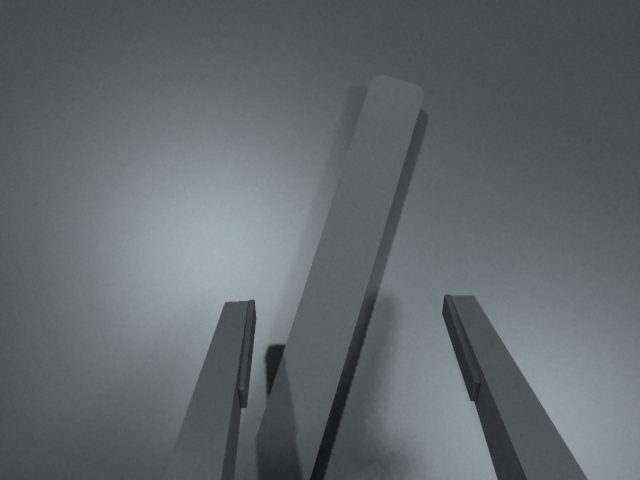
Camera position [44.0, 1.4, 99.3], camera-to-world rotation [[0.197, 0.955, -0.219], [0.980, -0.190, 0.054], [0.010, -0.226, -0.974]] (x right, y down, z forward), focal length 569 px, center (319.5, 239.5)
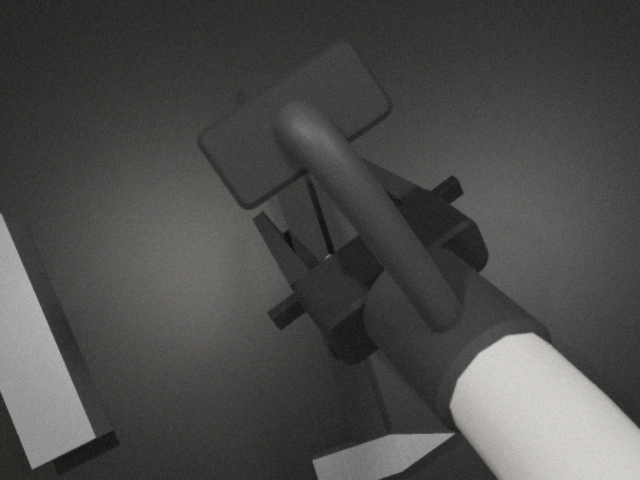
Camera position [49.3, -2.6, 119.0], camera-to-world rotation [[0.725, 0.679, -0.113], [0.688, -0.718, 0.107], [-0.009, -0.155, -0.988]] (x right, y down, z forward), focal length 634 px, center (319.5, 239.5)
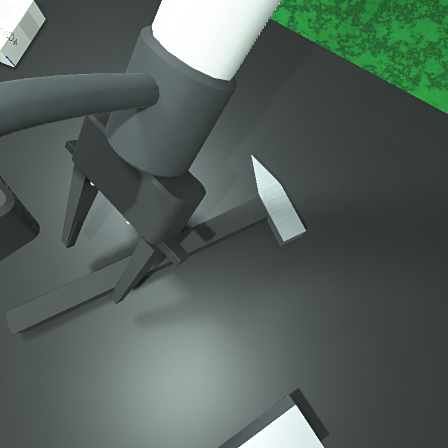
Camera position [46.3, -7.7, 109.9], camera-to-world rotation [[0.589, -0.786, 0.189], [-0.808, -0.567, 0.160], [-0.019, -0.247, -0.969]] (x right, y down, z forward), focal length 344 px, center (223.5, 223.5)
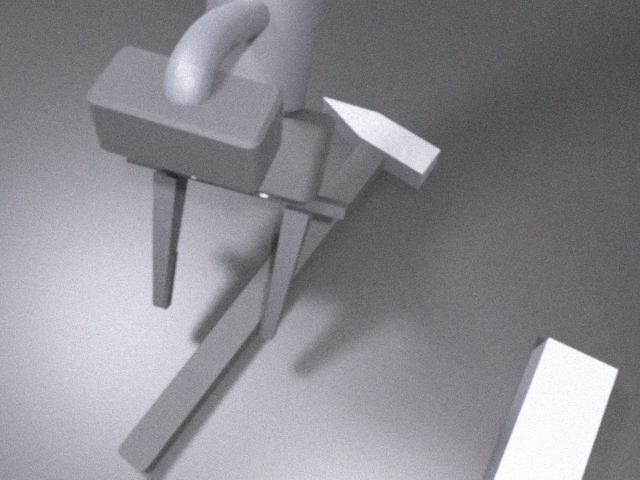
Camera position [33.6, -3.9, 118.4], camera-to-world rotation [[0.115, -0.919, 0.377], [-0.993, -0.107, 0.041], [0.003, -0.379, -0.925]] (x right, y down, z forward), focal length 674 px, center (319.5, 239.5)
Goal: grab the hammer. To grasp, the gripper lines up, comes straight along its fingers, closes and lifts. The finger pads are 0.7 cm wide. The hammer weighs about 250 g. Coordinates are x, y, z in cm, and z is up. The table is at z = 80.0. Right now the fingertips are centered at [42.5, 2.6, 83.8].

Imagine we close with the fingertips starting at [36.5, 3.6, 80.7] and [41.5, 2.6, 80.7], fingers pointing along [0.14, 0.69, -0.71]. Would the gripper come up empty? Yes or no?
Yes
